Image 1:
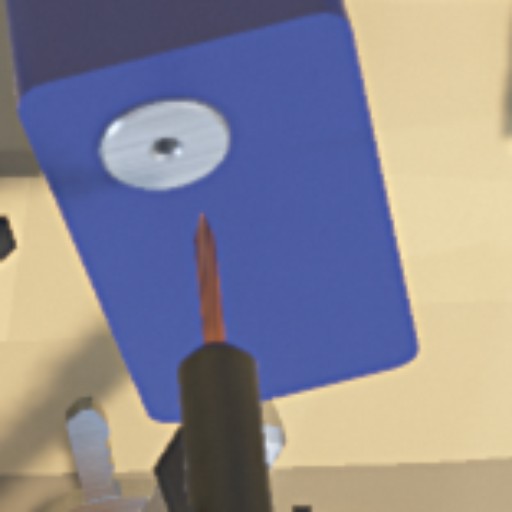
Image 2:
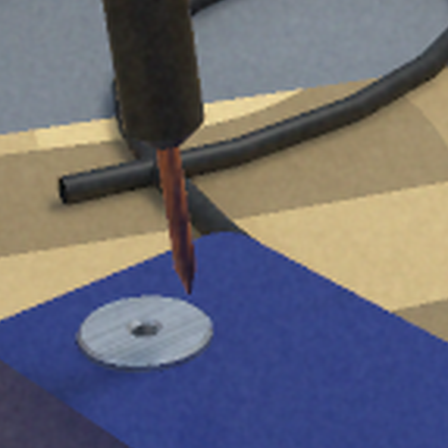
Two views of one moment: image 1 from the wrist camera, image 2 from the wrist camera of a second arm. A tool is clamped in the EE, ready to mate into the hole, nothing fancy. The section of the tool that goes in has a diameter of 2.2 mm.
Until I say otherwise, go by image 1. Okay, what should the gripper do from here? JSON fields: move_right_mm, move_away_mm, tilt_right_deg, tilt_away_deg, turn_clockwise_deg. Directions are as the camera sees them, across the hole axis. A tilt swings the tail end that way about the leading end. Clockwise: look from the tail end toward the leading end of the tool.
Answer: {"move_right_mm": -2.4, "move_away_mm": -5.1, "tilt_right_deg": 5, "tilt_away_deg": 1, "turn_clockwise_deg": 0}
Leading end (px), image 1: [202, 214]
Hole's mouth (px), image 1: [166, 149]
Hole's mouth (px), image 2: [144, 327]
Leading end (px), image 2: [189, 294]
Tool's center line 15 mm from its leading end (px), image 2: [169, 159]
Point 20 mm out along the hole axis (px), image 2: [131, 147]
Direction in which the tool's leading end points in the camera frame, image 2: [0.08, 0.83, 0.55]
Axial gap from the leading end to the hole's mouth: 5 mm
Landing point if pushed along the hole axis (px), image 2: [192, 340]
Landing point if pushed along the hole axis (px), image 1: [194, 175]
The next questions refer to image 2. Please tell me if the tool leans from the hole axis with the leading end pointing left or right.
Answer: Right
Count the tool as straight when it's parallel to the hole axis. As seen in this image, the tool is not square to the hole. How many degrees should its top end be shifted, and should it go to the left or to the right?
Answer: 4 degrees, to the right
